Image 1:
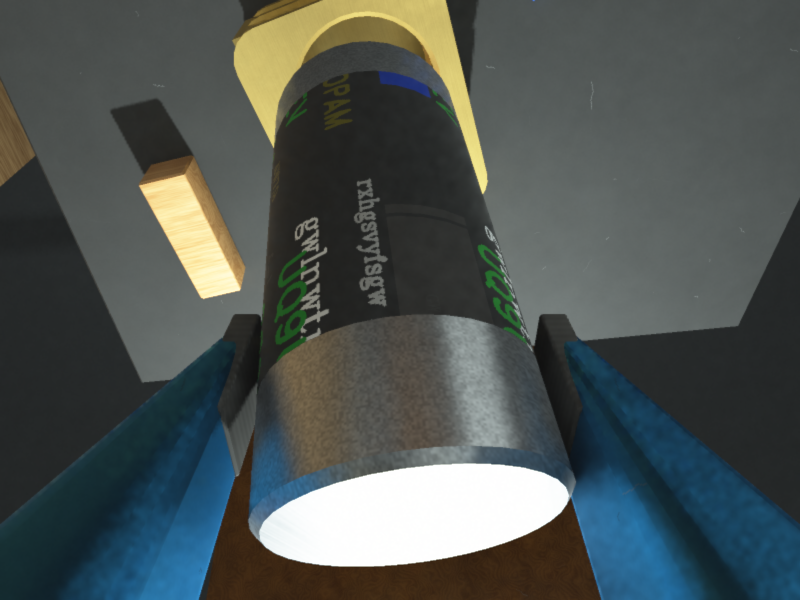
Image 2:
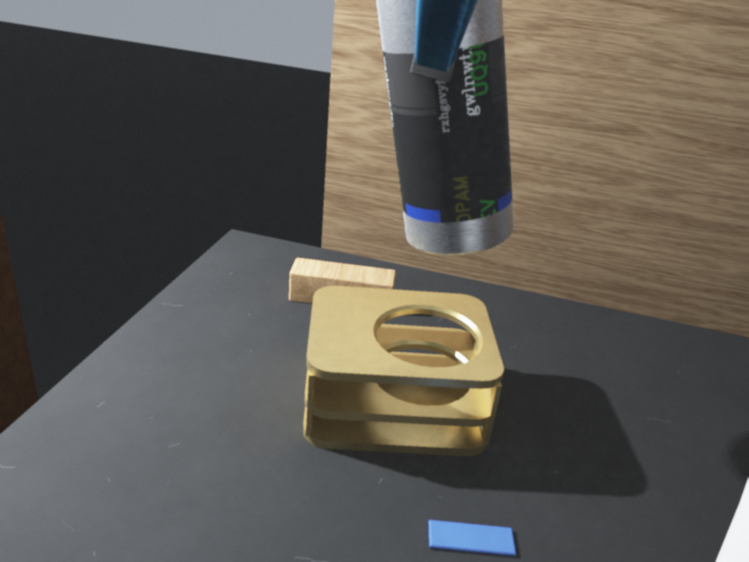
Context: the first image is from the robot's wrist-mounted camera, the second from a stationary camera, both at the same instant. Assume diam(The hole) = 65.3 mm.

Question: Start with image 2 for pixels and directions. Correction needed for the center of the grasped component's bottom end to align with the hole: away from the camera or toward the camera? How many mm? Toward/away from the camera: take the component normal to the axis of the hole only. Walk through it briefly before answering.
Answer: Image 2: leading end at (459, 234), hole at (428, 333)
Image 1: leading end at (366, 127), hole at (368, 95)
Let g be the gap along the axis, d the offset away from image 2's camera, and s the offset to the right in image 2
s ≈ 9.4 mm
In image 2 it looks 60.0 mm out along the axis: 0.83 g + 0.55 d - 0.01 s = 60.0
In image 1 it looks -3.1 mm across the axis (right is positive): -1.0 d + 0.04 s = -3.1
Solving: g = 70.1 mm, d = 3.5 mm
=> Toward, 3.5 mm

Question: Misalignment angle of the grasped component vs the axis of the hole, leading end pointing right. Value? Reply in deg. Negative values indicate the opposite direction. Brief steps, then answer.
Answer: Leading end at (459, 234)
50 mm back along its center line: (452, 150)
If it were straight, that would be at (473, 151)
The difference has a component of 21.0 px left
At about 1.83 px/mm, that's 21.0 / 1.83 = 11.5 mm
Its rear end leans asin(11.5 / 50) = 13° that way, so its leading end points right
=> 13

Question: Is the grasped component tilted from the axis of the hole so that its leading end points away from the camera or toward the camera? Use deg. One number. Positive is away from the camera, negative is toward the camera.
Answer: -2

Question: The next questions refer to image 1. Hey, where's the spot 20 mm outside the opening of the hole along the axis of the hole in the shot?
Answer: (371, 108)

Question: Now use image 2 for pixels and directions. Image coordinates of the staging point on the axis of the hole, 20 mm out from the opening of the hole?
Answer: (432, 307)

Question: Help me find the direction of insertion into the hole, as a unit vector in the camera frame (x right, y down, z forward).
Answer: [-0.09, 0.86, 0.50]

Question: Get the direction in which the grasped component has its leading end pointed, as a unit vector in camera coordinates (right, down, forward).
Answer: [0.14, 0.89, 0.44]

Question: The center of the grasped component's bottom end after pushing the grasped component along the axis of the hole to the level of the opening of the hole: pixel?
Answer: (443, 333)

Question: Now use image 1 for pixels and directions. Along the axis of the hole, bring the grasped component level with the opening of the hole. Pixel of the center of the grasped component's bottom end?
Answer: (357, 75)
